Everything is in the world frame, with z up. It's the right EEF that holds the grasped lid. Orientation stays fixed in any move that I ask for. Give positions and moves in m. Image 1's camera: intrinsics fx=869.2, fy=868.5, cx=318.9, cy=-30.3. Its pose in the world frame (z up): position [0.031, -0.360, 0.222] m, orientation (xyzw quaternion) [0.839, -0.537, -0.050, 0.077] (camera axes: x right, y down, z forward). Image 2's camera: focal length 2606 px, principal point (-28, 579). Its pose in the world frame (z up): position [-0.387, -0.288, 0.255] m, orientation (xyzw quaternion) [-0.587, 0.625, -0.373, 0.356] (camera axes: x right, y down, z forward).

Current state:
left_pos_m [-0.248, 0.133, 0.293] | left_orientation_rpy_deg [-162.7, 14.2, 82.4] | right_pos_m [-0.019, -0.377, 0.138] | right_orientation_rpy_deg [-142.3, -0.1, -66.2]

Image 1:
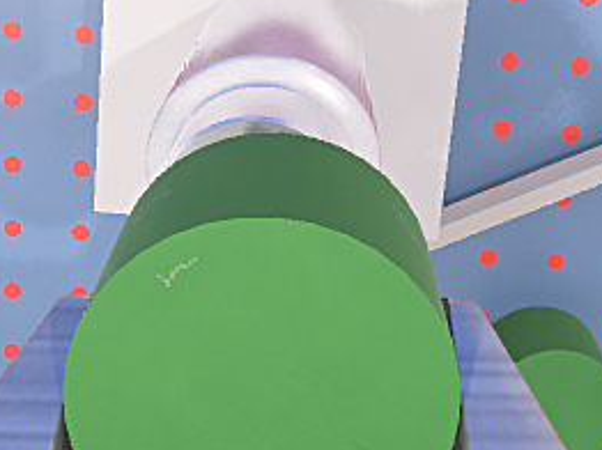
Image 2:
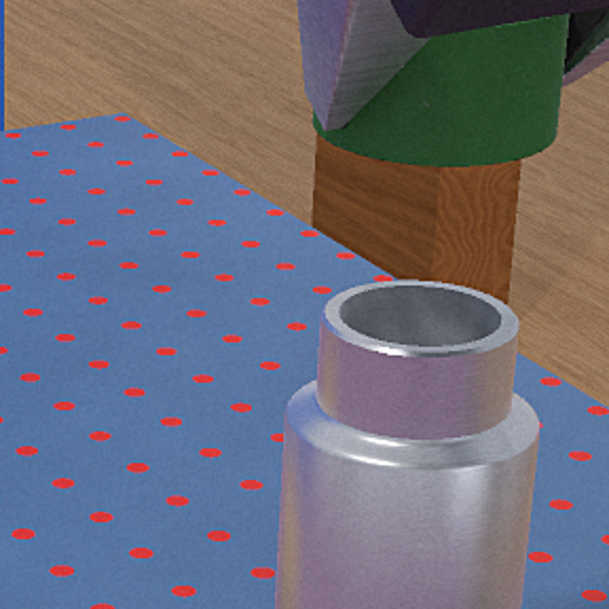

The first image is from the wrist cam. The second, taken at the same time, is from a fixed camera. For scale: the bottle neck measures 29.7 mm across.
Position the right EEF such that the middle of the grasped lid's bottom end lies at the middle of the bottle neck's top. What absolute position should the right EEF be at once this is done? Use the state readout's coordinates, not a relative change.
[-0.025, -0.376, 0.111]
